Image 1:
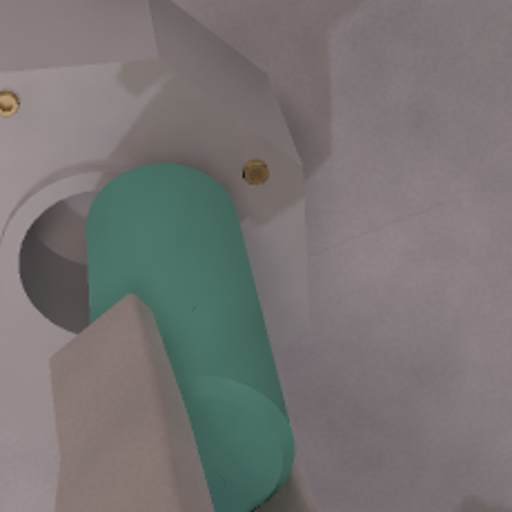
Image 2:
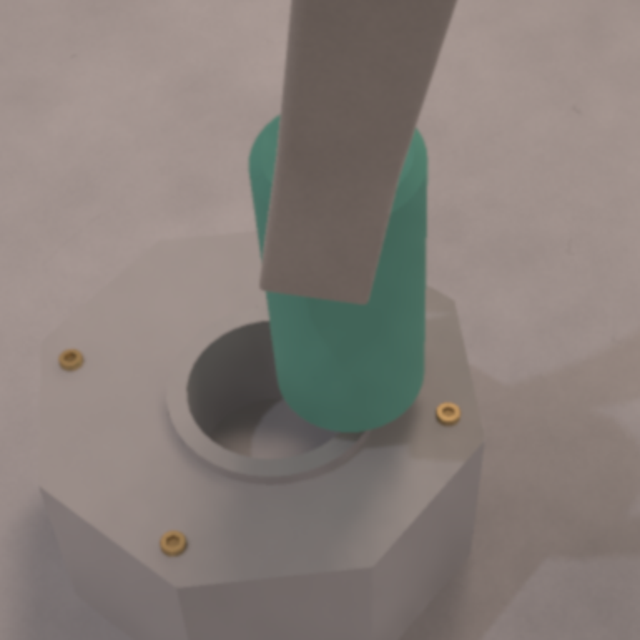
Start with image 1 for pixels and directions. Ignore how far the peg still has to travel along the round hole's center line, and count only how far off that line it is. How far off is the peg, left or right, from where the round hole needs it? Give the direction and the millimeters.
11 mm right
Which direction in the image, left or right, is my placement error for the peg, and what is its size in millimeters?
Right, 11 mm
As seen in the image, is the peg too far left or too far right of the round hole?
Too far right
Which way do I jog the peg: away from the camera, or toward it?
away
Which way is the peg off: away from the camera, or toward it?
toward
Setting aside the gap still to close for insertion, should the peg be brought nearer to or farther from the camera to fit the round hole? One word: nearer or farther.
farther
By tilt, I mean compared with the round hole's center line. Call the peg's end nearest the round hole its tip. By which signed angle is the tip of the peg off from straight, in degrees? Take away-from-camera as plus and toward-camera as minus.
-3°
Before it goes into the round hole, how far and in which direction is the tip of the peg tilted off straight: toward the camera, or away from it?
3° toward the camera
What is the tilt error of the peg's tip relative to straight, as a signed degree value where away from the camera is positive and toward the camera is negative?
-3°
